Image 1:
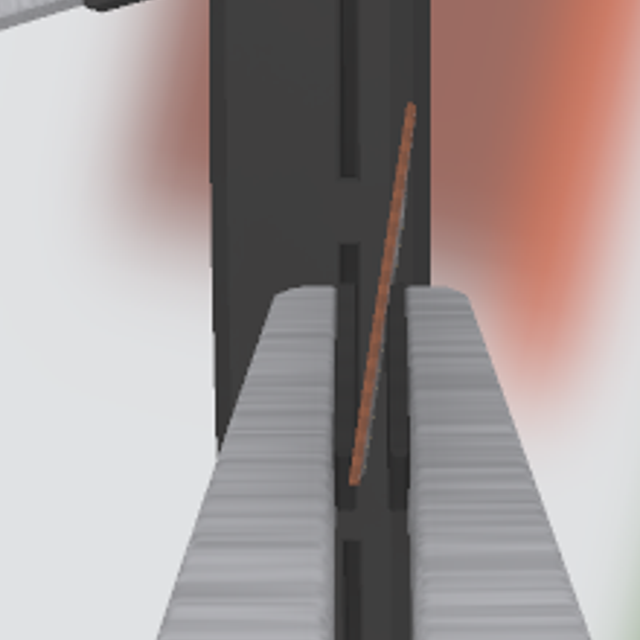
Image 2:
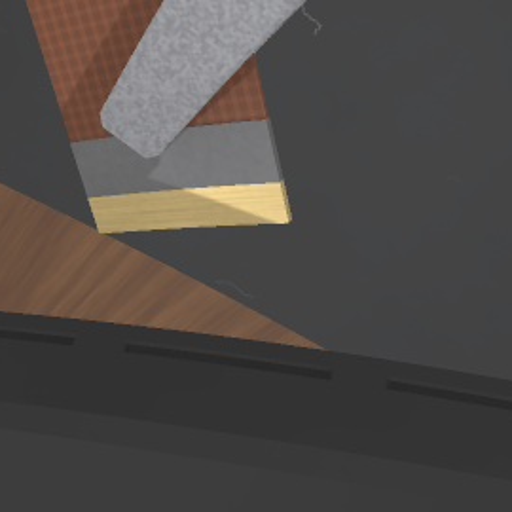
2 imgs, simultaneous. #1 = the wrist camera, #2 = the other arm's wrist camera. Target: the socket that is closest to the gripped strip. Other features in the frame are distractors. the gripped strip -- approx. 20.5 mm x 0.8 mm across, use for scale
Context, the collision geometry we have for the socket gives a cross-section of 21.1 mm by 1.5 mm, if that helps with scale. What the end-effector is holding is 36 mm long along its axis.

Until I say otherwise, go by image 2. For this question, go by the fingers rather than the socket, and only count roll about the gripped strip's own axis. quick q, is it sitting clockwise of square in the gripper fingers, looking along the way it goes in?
yes
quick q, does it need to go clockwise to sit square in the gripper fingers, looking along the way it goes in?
no
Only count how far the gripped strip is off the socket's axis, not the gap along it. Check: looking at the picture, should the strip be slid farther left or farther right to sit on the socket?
Farther right
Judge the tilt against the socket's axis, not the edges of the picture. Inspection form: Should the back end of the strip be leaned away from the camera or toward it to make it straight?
The back end should be leaned 8° toward the camera.
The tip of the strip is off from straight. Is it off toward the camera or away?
toward
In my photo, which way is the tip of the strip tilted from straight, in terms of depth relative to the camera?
Toward the camera
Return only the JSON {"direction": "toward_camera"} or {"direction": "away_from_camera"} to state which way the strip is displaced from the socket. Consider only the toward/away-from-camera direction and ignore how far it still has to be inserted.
{"direction": "away_from_camera"}
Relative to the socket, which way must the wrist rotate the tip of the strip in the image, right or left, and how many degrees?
Left, 11 degrees
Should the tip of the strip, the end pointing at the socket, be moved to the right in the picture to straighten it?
No
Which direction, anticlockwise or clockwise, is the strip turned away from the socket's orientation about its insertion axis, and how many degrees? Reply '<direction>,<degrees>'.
clockwise,8
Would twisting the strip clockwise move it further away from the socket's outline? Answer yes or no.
Yes
